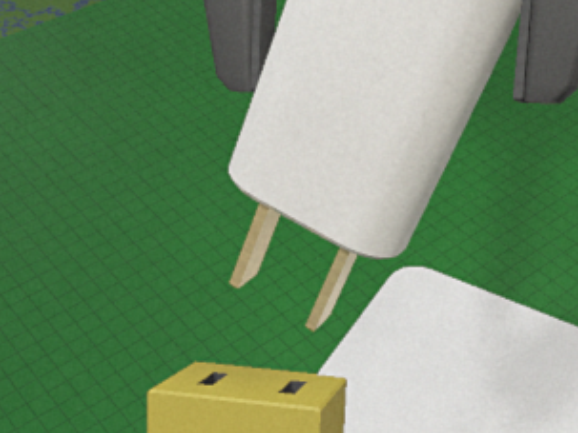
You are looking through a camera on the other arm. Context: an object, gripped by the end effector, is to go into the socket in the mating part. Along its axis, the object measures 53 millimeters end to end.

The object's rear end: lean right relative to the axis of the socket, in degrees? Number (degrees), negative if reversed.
+18
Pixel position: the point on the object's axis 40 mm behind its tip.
(387, 42)
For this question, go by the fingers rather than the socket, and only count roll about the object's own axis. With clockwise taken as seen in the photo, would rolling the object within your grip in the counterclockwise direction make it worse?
Yes
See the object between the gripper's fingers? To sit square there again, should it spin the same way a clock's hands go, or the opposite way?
It should spin the same way as a clock's hands, by 6°.
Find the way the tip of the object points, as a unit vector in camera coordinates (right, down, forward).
[-0.39, 0.78, 0.49]
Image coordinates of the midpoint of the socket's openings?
(252, 382)
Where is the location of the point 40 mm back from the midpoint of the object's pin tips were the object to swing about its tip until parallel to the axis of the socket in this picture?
(289, 13)
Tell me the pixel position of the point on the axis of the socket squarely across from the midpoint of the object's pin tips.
(254, 296)
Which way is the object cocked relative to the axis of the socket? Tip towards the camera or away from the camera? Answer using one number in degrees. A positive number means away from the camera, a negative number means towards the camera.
+21
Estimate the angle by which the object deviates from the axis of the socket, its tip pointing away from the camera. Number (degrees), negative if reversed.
+21
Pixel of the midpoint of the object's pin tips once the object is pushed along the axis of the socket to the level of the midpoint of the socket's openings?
(276, 388)
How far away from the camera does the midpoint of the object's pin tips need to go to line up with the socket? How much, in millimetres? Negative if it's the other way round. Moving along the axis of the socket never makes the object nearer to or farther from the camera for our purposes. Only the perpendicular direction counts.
+3
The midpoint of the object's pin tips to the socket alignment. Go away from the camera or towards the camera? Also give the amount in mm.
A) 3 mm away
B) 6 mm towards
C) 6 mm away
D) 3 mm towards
A
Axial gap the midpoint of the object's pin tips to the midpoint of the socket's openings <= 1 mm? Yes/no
no
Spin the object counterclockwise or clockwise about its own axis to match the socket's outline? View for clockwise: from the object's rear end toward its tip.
counterclockwise
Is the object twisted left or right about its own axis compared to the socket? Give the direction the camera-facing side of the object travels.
left
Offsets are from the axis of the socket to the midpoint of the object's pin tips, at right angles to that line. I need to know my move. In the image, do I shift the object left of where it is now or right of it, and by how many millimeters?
Left of it, 4 mm
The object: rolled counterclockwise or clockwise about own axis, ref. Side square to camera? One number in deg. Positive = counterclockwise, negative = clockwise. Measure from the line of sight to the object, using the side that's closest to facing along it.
-13
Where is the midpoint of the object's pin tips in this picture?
(279, 301)
